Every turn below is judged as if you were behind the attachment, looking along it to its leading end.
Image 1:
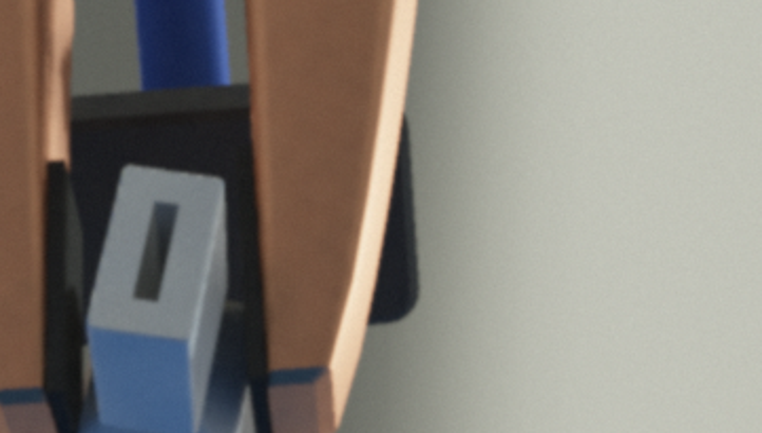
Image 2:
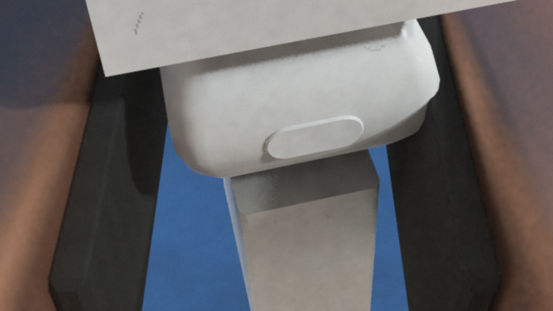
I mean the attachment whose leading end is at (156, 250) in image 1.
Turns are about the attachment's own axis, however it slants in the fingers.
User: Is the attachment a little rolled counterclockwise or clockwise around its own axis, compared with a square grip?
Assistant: counterclockwise
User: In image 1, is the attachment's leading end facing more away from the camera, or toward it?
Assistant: toward
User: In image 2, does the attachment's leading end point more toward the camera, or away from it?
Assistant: away
